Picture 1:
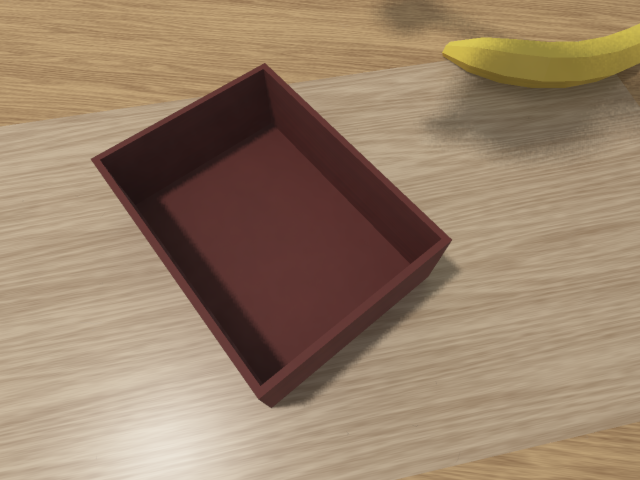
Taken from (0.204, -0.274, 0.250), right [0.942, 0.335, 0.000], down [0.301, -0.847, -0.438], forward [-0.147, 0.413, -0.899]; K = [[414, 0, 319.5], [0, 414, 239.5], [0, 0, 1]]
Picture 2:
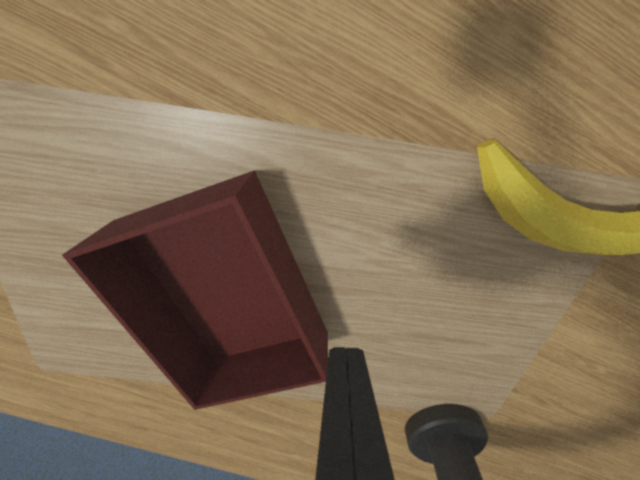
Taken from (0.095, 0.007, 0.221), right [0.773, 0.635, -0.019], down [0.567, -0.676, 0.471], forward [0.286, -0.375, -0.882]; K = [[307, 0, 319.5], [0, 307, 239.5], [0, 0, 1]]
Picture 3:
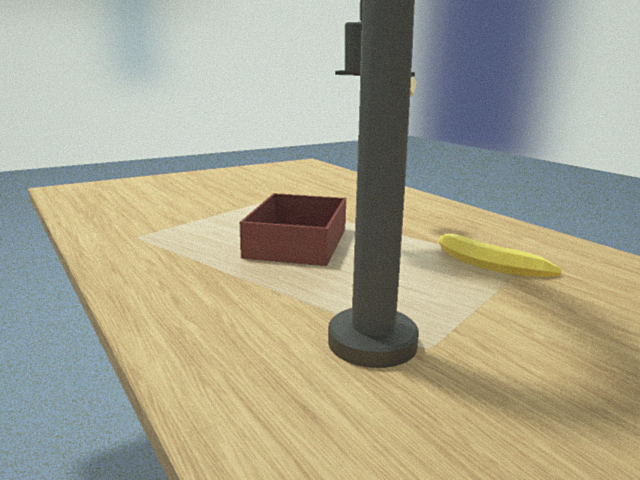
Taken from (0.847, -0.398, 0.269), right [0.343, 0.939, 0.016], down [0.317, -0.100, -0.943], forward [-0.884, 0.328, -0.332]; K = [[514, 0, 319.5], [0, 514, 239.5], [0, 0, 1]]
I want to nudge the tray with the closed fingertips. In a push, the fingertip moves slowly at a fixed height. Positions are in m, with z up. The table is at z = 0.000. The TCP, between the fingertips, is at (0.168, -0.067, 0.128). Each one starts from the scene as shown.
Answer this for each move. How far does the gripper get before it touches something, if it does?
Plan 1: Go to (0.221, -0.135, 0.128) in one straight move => All the way
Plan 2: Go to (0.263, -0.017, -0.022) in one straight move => About 0.158 m
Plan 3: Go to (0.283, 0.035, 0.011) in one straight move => About 0.167 m
